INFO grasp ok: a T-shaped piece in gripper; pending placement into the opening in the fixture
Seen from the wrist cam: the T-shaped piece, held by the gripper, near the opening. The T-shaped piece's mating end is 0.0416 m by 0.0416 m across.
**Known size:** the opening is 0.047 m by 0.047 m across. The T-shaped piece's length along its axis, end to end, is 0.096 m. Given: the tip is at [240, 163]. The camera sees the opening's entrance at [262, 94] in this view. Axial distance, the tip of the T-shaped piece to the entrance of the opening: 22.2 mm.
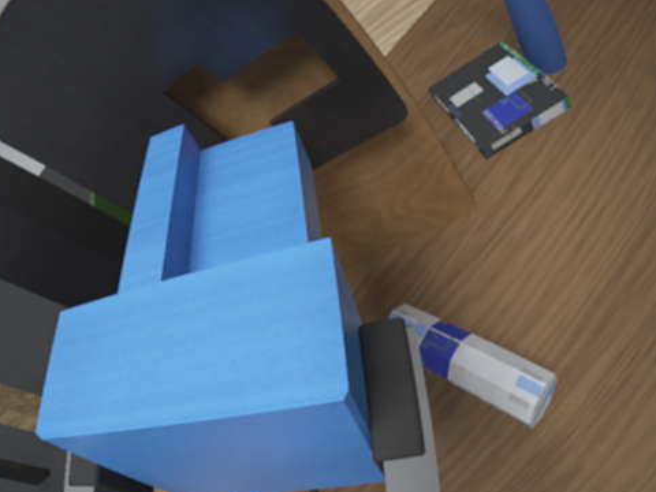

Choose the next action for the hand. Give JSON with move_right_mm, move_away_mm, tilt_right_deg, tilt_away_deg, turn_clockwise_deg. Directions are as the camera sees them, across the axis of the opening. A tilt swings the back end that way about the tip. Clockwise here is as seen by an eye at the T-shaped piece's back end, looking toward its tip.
{"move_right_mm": 8.8, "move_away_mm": -11.6, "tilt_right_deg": 1, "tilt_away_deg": 3, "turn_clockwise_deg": -19}
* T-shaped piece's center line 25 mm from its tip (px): [239, 217]
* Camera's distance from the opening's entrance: 16.4 cm
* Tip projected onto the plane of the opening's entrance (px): [238, 122]
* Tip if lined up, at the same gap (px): [266, 133]
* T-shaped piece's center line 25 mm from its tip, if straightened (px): [242, 220]
